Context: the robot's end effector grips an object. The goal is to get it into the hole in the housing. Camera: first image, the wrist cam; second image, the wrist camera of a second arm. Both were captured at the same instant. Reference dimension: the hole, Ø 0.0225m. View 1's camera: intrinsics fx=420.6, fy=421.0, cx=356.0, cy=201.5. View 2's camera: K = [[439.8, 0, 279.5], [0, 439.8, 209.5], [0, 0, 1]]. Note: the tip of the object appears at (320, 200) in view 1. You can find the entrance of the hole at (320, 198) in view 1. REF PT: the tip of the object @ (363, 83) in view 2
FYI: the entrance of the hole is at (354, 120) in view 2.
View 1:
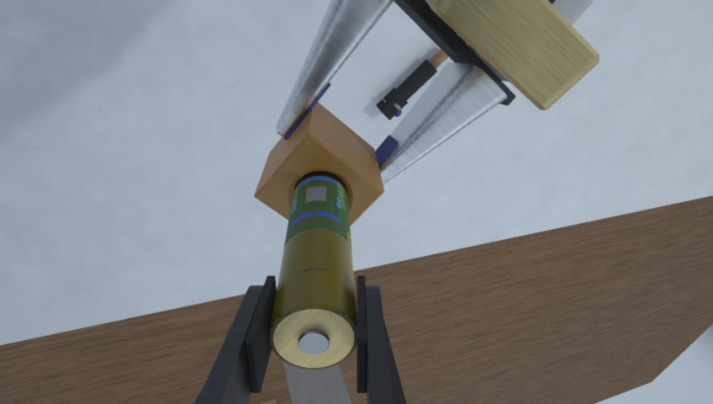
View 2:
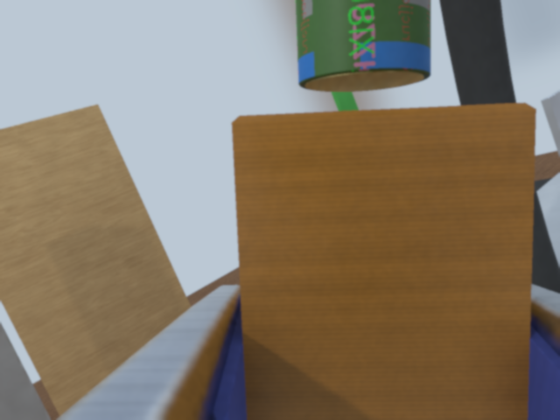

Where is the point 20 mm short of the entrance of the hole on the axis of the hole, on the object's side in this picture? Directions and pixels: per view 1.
(319, 224)

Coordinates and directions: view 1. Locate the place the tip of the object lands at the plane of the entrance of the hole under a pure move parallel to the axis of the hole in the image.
(320, 193)

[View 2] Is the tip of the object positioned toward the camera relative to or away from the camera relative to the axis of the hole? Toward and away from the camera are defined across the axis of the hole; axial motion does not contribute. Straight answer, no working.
toward

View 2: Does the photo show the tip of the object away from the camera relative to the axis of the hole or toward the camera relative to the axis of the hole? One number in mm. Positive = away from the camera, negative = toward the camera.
-1.5

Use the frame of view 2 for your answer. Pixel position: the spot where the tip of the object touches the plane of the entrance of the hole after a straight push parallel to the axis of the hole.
(363, 119)

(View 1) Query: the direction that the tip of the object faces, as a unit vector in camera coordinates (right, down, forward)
[-0.06, -0.47, 0.88]

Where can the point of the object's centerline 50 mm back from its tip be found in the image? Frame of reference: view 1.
(316, 284)

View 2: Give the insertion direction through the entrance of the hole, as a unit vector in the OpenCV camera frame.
[0.04, 0.99, 0.12]

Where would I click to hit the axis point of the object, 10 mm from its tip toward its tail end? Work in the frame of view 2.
(361, 19)

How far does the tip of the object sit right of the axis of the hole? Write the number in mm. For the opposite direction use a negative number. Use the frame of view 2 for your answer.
1.5

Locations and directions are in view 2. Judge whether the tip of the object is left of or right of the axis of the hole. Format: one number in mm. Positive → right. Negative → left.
1.5

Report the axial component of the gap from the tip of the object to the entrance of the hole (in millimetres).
5.8 mm
